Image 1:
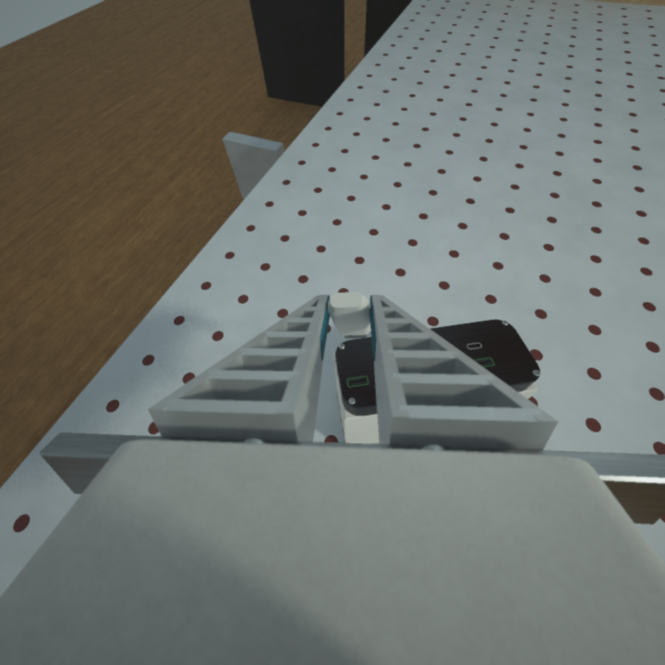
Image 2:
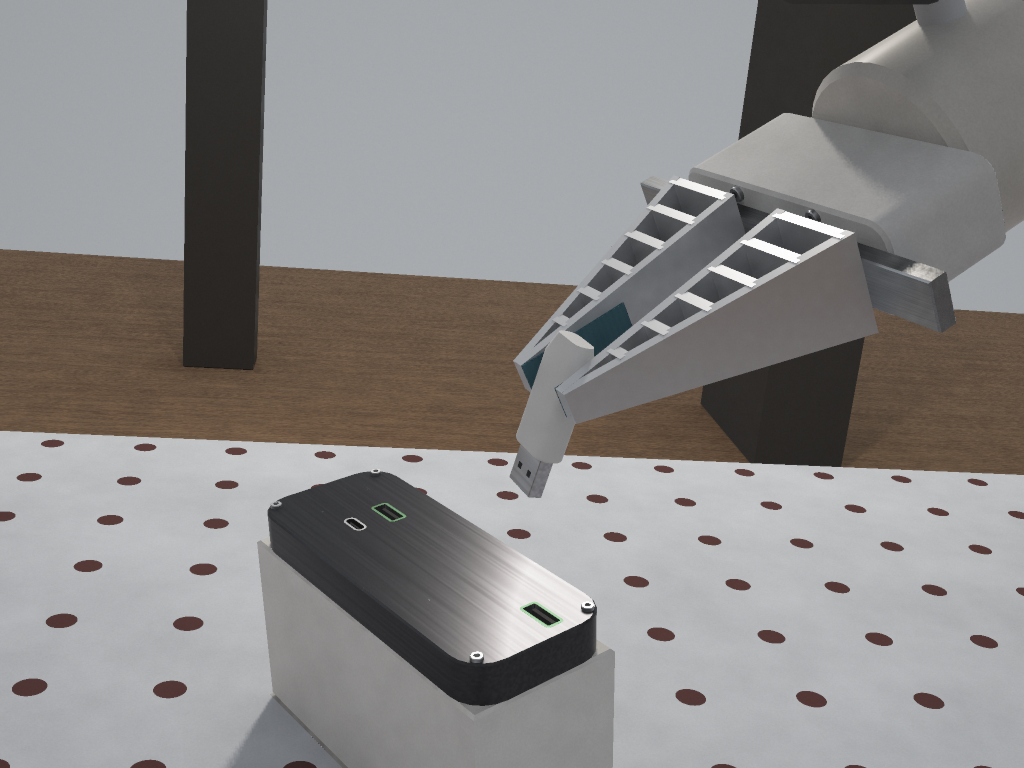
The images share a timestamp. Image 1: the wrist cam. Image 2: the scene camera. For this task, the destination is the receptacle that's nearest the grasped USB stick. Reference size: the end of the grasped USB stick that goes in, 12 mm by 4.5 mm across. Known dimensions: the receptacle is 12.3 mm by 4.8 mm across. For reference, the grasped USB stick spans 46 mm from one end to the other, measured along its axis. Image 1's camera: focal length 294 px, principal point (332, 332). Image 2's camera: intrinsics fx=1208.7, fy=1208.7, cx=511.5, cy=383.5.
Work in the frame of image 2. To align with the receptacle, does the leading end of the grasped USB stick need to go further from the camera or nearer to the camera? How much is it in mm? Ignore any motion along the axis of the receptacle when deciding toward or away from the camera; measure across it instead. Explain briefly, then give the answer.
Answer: Image 2: tip at (524, 487), receptacle at (541, 614)
Image 1: tip at (355, 334), receptacle at (357, 381)
Let g be the gap along the axis, d the offset away from image 2's camera, and s the offset to the right in image 2
s ≈ -4.5 mm
In image 2 it looks 35.2 mm out along the axis: 0.84 g + 0.54 d = 35.2
In image 1 it looks -1.8 mm across the axis (right is positive): 0.9 d - 0.44 s = -1.8
Solving: g = 44.6 mm, d = -4.2 mm
=> Further, 4.2 mm
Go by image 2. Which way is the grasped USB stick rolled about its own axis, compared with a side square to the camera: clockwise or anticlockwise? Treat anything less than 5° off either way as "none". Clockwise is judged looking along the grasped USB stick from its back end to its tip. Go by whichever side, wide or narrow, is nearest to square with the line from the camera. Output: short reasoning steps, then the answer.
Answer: Across its tip, its midline runs from (518, 487) to (531, 488)
Square to the camera, that would run from (517, 485) to (532, 490)
So it's rolled about 36° anticlockwise
=> Anticlockwise
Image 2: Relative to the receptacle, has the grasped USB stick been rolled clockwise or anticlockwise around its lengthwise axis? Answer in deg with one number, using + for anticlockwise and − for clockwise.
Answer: -11
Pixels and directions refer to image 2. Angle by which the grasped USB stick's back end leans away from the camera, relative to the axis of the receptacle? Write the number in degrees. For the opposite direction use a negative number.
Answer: 4
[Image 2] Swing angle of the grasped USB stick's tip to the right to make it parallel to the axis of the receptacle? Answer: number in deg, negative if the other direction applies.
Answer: 18
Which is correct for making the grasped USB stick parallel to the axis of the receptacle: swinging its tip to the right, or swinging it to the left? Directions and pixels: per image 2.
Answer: Right
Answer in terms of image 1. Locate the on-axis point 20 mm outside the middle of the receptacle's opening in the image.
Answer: (358, 366)
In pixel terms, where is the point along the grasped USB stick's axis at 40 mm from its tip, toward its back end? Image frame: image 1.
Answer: (347, 305)
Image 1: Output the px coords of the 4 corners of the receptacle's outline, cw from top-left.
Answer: (347, 379), (366, 376), (367, 383), (349, 386)
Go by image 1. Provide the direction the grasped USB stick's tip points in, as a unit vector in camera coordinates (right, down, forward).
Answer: [0.16, 0.31, 0.94]
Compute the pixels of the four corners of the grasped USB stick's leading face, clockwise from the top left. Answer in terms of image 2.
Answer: (508, 477), (521, 478), (541, 498), (527, 497)
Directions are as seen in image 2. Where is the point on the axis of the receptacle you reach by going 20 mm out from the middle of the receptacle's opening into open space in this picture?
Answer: (540, 555)
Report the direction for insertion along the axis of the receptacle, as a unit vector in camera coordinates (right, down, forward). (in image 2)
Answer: [0.01, 0.93, 0.37]
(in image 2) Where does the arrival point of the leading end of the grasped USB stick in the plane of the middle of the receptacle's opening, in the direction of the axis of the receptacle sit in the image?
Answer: (526, 622)
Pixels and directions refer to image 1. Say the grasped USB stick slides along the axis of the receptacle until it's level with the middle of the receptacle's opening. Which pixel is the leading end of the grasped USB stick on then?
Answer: (355, 373)
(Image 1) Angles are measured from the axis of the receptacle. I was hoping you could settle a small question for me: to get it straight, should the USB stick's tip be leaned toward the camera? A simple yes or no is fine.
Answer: Yes
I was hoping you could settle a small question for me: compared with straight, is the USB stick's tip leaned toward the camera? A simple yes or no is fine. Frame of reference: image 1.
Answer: No
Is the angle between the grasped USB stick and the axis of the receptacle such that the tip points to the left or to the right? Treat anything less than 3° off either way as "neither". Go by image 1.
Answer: Right
